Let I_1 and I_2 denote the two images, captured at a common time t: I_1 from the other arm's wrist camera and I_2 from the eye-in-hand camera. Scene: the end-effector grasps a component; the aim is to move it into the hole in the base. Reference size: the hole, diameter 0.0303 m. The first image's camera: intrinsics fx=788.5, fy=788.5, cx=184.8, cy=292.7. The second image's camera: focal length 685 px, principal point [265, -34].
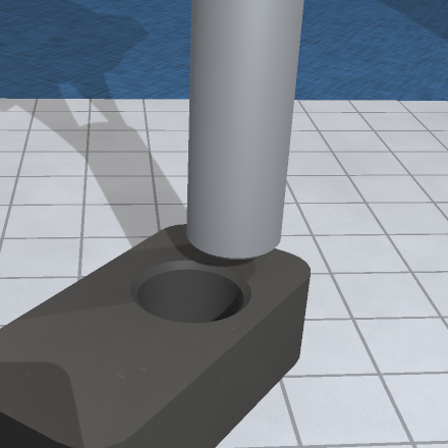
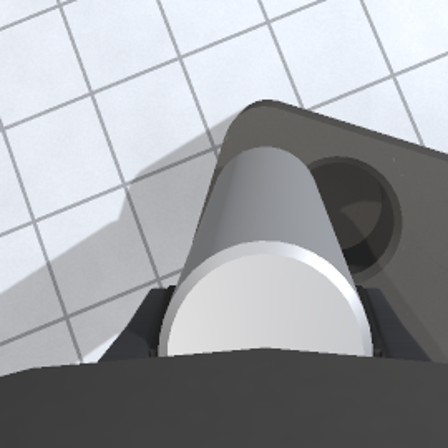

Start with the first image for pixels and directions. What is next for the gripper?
Shift the component 11.5 mm left and 17.7 mm closer to the camera. Then slide it straight in.
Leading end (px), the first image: [233, 238]
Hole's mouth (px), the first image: [190, 289]
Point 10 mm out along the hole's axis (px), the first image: [192, 258]
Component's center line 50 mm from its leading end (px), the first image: [243, 70]
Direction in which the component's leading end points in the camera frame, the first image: [-0.02, 0.84, 0.55]
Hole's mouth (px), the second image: [339, 220]
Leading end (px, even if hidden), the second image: [265, 200]
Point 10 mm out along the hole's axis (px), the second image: [342, 229]
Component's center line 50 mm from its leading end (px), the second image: [265, 255]
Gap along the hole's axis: 8.0 mm
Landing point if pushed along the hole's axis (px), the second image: [266, 194]
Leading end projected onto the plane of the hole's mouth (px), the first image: [231, 261]
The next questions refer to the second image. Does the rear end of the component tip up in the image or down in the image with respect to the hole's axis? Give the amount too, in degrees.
Down, 0.1°
